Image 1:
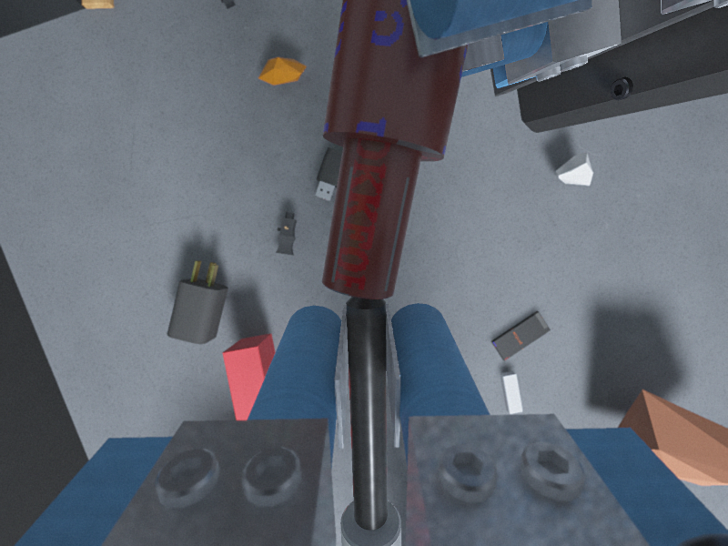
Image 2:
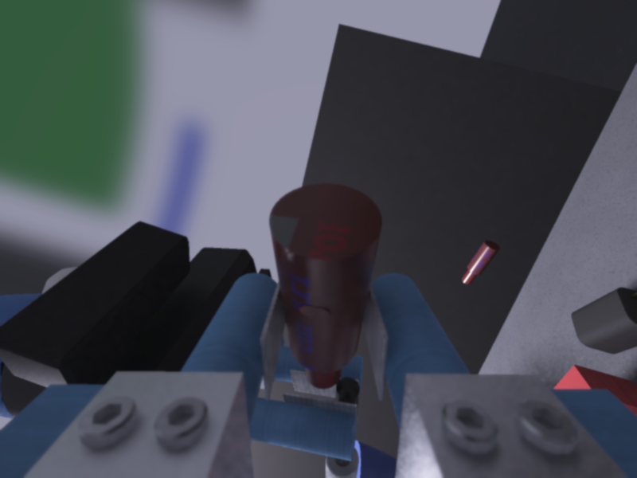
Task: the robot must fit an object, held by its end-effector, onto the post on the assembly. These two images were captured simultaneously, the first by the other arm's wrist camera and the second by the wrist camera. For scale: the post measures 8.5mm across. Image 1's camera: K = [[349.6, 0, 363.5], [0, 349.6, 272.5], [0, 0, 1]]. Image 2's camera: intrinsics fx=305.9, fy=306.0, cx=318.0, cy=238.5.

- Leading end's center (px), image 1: [357, 288]
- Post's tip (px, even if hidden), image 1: [365, 294]
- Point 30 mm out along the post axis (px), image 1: [362, 145]
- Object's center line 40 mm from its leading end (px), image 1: [400, 52]
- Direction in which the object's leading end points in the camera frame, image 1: [-0.18, 0.96, 0.19]
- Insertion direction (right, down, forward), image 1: [0.02, 0.97, 0.25]
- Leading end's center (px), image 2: [323, 369]
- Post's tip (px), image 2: [348, 385]
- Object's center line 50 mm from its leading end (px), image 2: [324, 288]
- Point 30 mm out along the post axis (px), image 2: [352, 329]
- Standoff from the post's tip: 4.2 mm
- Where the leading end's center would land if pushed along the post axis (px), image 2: [323, 376]
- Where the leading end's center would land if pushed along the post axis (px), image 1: [358, 309]
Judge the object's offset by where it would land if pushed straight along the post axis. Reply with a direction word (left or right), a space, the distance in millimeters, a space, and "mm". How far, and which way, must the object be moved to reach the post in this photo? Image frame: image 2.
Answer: right 9.1 mm
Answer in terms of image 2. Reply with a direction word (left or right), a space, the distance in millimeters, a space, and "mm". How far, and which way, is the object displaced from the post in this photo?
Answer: left 9.1 mm
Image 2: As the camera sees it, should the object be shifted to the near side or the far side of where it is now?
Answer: the near side
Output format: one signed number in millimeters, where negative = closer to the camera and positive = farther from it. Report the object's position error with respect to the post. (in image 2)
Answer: 2.8
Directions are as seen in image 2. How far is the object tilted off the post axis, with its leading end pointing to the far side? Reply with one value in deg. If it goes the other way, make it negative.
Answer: 12
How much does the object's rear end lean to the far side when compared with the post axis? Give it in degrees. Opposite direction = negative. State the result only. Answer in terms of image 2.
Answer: -12
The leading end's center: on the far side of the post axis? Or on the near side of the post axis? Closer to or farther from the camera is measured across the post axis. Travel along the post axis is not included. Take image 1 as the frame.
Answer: Near side
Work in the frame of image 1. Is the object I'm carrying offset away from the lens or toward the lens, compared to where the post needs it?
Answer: It's offset toward the lens.
